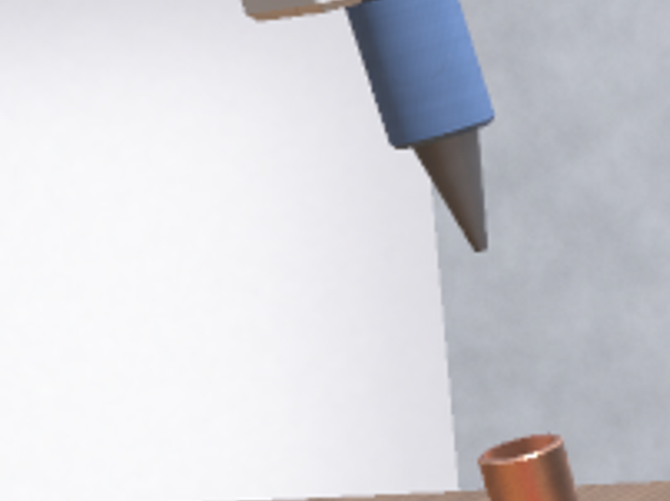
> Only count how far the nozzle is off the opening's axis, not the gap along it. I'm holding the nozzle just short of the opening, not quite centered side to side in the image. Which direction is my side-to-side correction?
Leftward.
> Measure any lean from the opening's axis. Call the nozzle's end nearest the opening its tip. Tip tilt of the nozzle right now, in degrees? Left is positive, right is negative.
-2.4°
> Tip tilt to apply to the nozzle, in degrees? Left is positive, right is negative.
+2.4°
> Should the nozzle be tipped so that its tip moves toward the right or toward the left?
Its tip should move toward the left.
